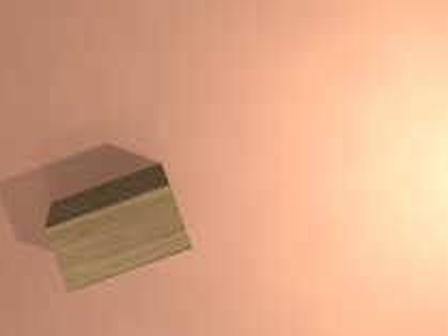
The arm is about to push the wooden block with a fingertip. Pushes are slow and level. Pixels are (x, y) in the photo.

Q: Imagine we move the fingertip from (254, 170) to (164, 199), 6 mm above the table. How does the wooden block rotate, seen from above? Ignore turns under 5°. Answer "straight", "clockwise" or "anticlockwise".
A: straight
